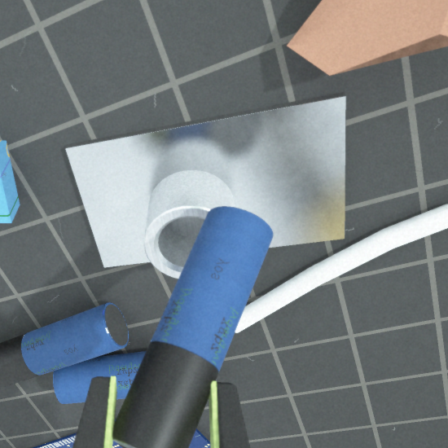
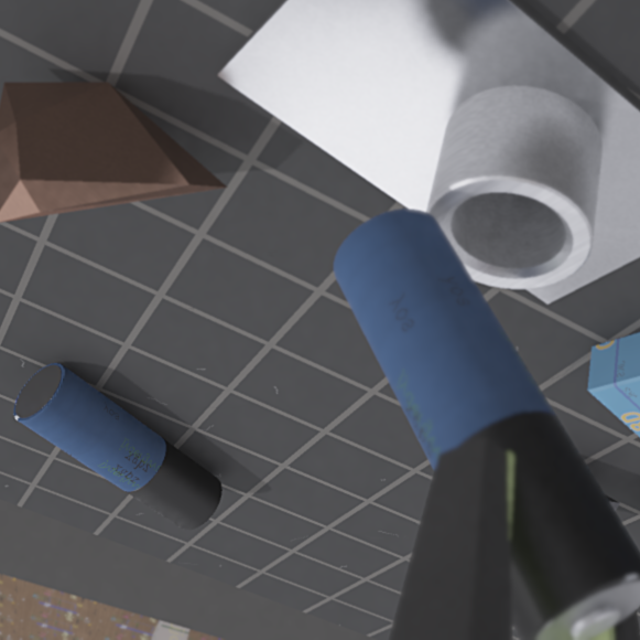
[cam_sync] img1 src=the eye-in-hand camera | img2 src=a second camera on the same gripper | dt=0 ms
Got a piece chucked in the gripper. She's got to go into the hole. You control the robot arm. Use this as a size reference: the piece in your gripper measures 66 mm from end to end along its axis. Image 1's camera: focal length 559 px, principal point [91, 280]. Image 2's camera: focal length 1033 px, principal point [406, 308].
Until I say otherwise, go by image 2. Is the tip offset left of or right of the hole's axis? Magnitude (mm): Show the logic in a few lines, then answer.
Tip at [386, 250], hole at [506, 237]
Gap along the axis ≈ 7.4 mm
Pushed straight in, it lands at [395, 215]
Its miss has a component of 113.4 px left
Scale that way ≈ 6.18 px/mm
Offset = 113.4 / 6.18 = 18.3 mm
Answer: left, 18.3 mm
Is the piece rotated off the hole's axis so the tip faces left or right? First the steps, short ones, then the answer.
Tip at [386, 250]
50 mm back along its center line: [535, 515]
If it were straight, that would be at [311, 543]
The difference has a component of 213.7 px right
At about 7.67 px/mm, that's 213.7 / 7.67 = 27.9 mm
Its back end leans asin(27.9 / 50) = 34° that way, so its tip points left
Answer: left
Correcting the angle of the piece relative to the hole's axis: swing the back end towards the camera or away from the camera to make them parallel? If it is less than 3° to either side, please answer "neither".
away
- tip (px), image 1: [239, 224]
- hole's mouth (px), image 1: [189, 245]
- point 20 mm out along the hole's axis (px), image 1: [188, 290]
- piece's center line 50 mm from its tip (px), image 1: [167, 396]
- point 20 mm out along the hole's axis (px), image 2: [489, 338]
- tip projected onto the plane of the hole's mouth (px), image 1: [238, 209]
